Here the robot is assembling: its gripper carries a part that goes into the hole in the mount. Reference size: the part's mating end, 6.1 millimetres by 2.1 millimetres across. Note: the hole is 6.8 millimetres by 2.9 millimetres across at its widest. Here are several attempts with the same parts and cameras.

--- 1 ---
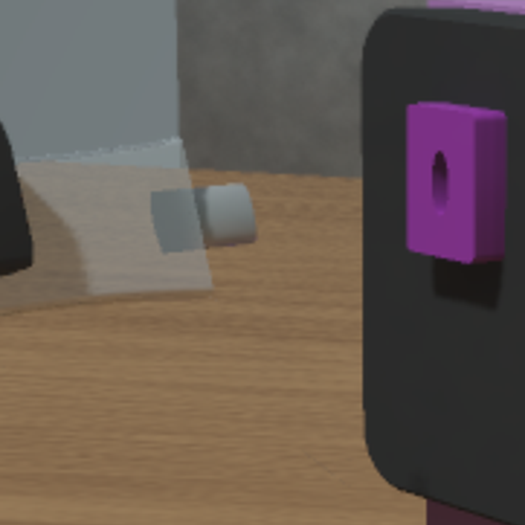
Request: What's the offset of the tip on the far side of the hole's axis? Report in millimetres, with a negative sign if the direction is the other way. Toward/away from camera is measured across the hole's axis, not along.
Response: 2.5

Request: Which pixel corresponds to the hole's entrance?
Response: (439, 183)

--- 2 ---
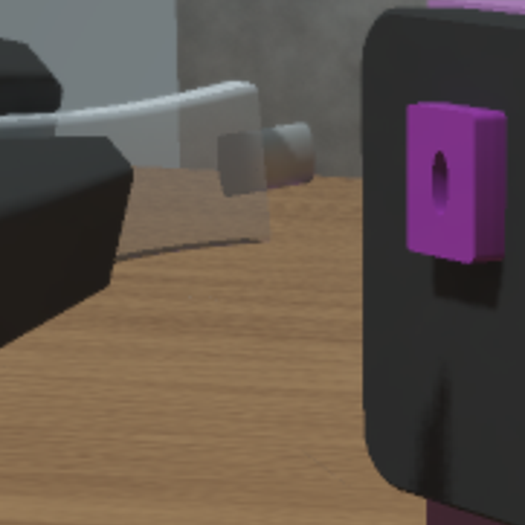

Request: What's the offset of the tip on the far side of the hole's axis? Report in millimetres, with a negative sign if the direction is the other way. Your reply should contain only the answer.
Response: -0.8

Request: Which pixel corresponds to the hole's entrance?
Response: (439, 183)

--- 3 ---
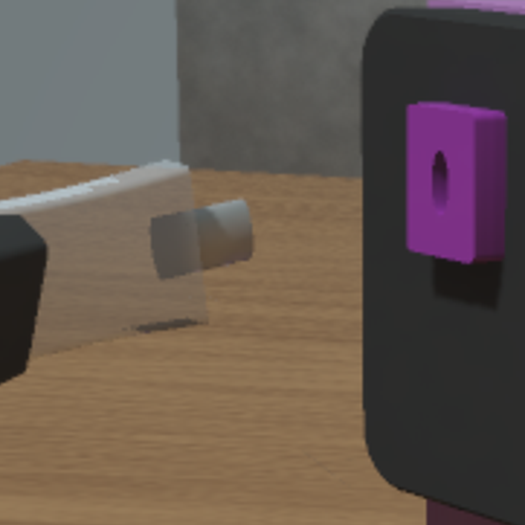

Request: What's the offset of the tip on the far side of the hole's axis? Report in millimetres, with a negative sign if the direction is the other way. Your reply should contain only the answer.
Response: -2.9

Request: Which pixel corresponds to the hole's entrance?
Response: (439, 183)

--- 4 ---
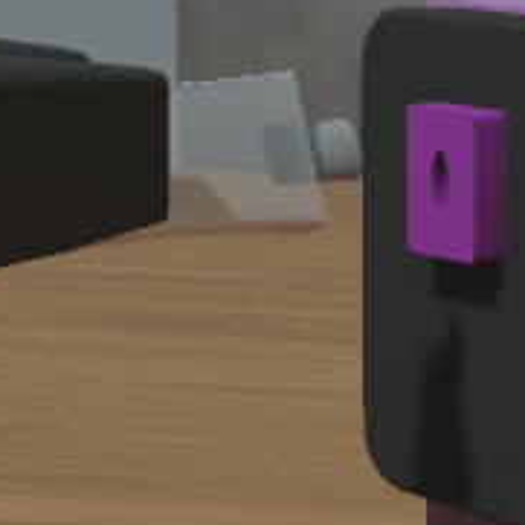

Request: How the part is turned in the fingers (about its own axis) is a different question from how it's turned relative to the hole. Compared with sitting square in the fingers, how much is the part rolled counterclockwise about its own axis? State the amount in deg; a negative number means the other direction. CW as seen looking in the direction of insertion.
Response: 22

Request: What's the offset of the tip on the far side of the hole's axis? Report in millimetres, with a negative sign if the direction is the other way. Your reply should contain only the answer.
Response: -2.0

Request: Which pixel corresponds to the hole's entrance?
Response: (439, 183)

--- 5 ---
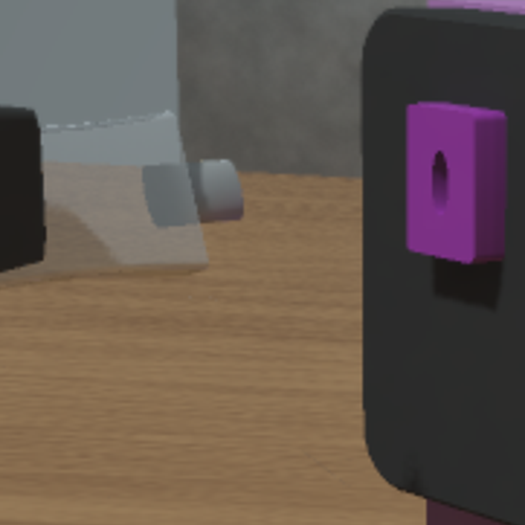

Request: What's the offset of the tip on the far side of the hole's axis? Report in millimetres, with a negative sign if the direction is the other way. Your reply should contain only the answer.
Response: 3.1

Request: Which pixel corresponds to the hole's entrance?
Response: (439, 183)

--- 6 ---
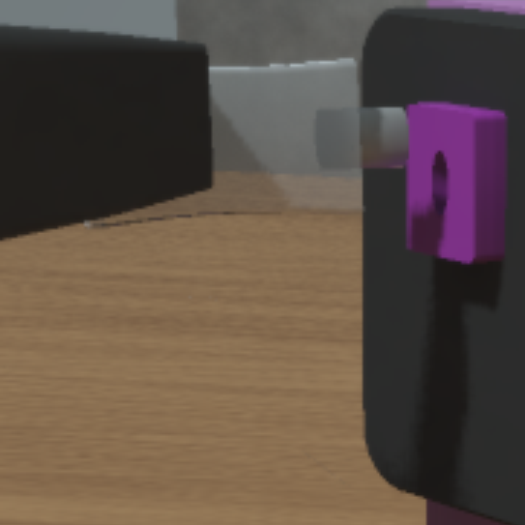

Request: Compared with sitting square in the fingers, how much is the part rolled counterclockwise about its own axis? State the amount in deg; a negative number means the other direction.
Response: 4

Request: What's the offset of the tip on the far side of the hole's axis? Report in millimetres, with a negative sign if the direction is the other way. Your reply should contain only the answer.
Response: -1.8

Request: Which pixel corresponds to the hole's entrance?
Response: (439, 183)

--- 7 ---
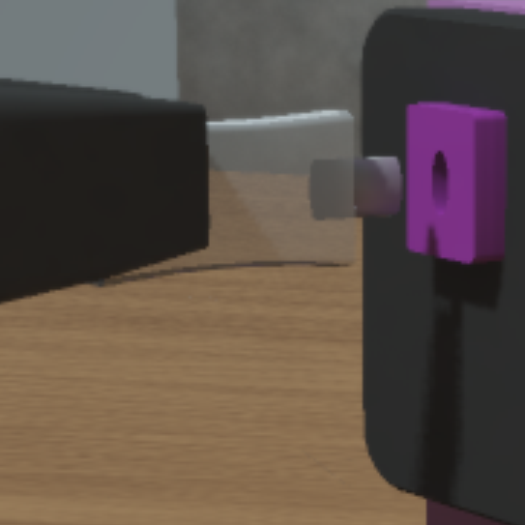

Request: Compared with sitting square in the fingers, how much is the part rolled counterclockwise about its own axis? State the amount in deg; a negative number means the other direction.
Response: 0

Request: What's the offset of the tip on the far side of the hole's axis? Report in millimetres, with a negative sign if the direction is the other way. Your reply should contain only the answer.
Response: 0.0

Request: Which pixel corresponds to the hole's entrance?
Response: (439, 183)

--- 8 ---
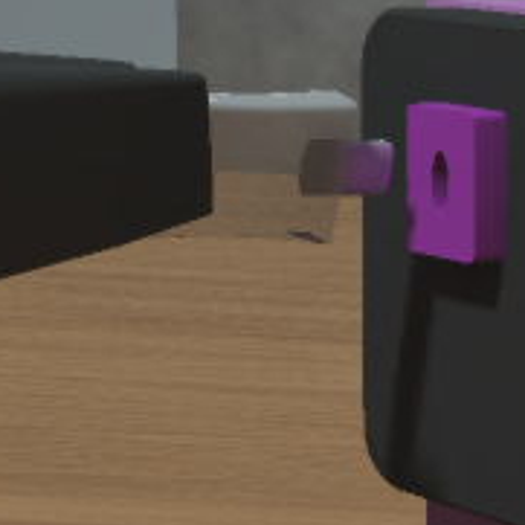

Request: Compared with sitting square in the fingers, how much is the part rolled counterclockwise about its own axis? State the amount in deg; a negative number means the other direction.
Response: -14

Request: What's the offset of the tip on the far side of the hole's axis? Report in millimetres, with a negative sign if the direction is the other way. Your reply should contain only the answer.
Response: 6.0

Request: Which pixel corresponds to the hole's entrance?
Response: (439, 183)
